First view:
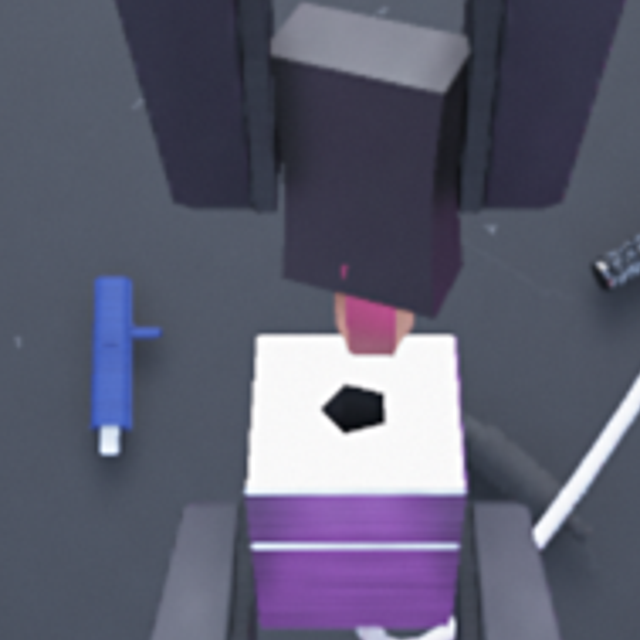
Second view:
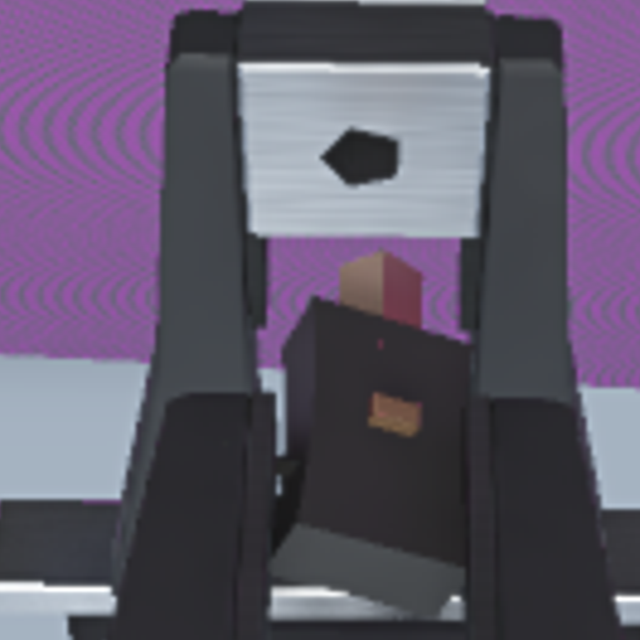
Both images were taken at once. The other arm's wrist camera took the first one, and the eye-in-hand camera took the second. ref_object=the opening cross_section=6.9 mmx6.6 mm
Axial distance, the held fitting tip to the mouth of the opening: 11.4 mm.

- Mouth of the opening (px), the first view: [355, 408]
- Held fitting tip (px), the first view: [373, 335]
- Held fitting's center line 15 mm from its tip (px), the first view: [371, 192]
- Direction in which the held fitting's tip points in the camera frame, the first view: [0.02, 0.63, 0.78]
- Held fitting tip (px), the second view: [380, 277]
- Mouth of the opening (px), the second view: [363, 157]
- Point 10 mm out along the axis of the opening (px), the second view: [361, 247]
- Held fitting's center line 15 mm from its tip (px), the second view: [374, 429]
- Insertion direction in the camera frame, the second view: [0.01, -0.76, 0.65]
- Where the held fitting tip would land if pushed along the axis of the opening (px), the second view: [381, 174]
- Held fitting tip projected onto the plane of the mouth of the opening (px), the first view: [372, 423]

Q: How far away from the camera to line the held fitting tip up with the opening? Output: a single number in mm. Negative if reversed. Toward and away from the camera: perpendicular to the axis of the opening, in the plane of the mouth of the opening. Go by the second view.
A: -1.8

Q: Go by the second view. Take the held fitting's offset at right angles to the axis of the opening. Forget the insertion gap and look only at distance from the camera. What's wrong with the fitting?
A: Too far from the camera.

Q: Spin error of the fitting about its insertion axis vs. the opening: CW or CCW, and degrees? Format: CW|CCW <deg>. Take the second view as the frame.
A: CW 23

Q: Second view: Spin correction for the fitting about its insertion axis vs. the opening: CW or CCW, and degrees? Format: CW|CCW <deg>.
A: CCW 23

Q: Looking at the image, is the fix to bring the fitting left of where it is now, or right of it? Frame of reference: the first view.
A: The fix is to bring it left.

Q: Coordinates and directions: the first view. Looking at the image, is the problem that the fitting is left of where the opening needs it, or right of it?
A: It's right of it.
